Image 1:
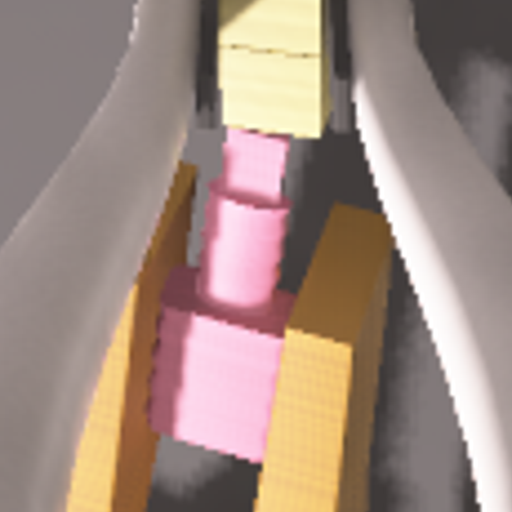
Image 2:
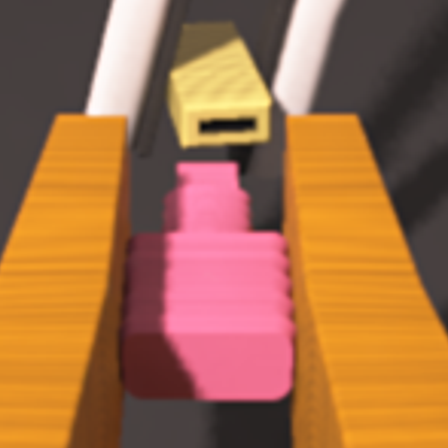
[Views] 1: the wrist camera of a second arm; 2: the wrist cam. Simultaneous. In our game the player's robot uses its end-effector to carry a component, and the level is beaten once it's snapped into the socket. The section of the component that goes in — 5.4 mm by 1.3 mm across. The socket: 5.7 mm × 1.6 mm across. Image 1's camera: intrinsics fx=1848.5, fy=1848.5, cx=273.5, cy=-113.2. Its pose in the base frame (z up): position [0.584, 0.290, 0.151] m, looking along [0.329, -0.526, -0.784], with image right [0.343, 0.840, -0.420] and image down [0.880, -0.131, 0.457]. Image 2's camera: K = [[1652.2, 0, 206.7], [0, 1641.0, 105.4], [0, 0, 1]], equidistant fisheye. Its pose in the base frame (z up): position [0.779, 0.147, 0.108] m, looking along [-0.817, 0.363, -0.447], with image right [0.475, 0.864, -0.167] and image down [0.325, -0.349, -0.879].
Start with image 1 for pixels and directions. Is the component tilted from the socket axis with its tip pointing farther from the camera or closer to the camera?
Closer

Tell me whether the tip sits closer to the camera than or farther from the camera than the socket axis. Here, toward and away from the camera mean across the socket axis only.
Farther

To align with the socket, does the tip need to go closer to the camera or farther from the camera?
Closer

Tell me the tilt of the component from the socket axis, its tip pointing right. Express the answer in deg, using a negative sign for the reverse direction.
+8

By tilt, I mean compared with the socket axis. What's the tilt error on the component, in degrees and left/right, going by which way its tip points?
8° right

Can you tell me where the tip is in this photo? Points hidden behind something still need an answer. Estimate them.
(259, 131)

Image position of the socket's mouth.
(277, 120)

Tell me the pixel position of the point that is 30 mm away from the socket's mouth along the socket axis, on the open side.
(280, 394)

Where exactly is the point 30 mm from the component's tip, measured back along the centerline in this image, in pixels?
(220, 385)

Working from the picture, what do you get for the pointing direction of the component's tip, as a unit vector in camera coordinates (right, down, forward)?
[0.13, -0.87, -0.47]

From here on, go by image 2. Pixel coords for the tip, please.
(207, 169)

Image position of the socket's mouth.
(227, 125)

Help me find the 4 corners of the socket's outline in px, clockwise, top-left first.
(197, 119), (257, 116), (257, 131), (197, 135)

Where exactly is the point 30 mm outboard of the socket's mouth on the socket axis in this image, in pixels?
(287, 270)

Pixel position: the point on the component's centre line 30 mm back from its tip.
(207, 331)

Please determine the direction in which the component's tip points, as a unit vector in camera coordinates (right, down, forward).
[0.00, -0.38, 0.92]

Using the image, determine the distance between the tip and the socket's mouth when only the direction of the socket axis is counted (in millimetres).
3.3 mm

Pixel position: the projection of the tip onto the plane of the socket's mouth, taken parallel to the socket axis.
(202, 155)

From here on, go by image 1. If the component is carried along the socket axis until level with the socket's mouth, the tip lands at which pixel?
(258, 98)

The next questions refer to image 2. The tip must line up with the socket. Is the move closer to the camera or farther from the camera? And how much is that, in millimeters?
Closer, 1.9 mm

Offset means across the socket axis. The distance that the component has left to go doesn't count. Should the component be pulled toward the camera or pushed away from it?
pulled
